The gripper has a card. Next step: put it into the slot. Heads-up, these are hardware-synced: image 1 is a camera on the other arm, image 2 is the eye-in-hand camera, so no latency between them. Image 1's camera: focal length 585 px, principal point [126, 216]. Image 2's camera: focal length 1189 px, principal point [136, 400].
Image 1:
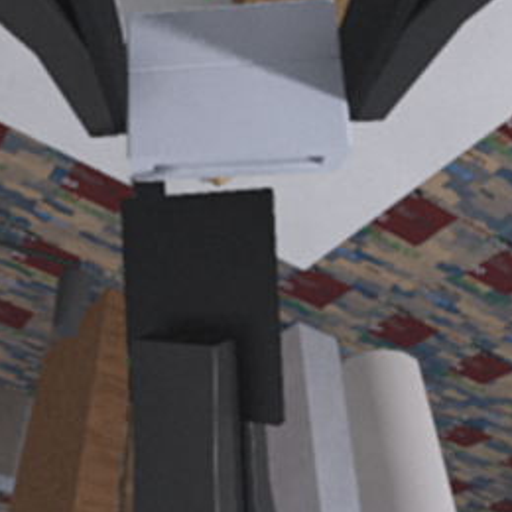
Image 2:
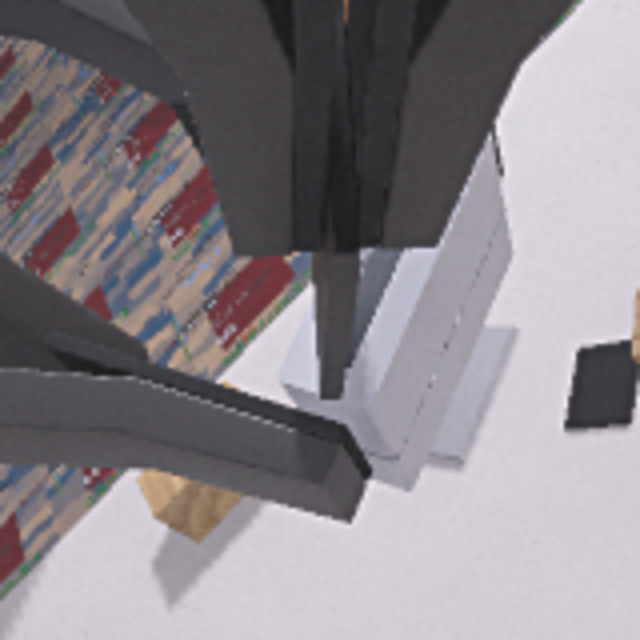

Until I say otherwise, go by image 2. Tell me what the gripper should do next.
Tilt the card's rear end 12° to the left and 11° further from the camera, pivoting on its leading end. Roll it 26° clockwise, as seen from its rear end. Move the card 6.4 mm to the right and 3.2 mm further from the camera. Then guide it straight in.
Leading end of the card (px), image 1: [191, 193]
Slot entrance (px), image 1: [235, 165]
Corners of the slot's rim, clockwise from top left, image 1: [151, 165], [322, 157], [319, 164], [153, 173]
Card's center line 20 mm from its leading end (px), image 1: [198, 329]
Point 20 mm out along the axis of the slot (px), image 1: [243, 297]
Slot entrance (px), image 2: [385, 253]
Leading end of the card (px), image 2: [323, 280]
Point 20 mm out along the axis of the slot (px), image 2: [341, 136]
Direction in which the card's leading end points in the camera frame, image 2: [0.12, 0.31, 0.94]
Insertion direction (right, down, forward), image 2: [0.36, 0.39, 0.85]
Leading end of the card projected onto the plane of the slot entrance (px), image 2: [335, 304]
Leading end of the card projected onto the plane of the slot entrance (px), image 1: [190, 161]
